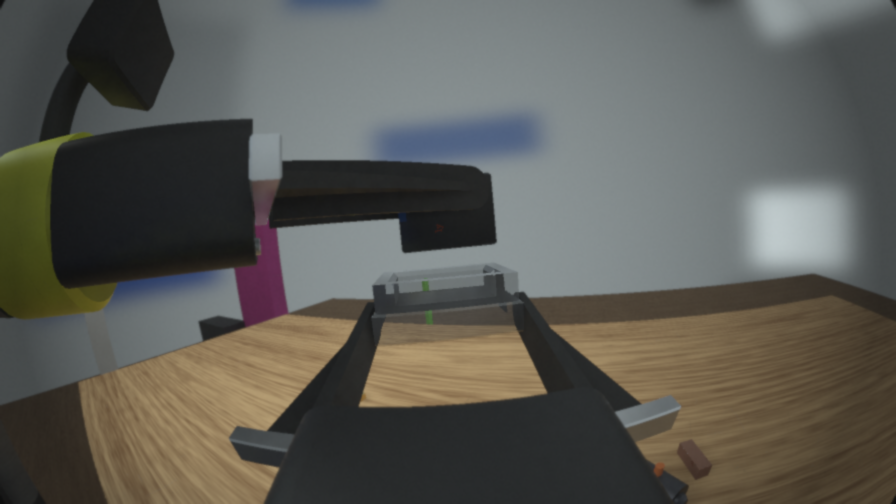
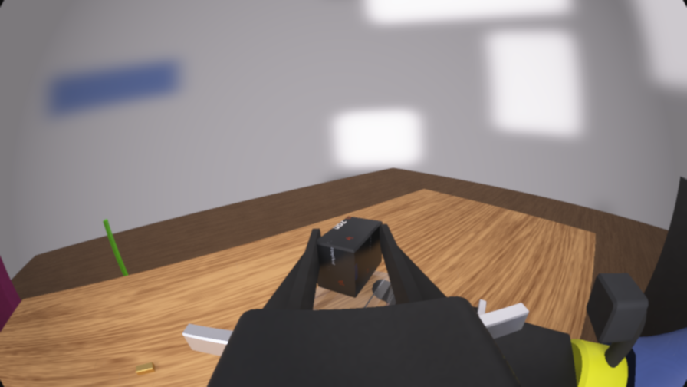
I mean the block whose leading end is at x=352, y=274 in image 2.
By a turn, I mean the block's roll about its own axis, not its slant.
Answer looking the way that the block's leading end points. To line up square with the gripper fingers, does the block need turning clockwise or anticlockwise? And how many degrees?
28° anticlockwise
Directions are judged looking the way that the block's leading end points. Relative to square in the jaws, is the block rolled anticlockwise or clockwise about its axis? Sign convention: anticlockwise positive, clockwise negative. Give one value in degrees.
-28
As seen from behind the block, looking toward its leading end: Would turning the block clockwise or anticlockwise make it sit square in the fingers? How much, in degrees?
28° anticlockwise
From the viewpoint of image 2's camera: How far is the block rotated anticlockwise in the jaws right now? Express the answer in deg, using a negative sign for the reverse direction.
-28
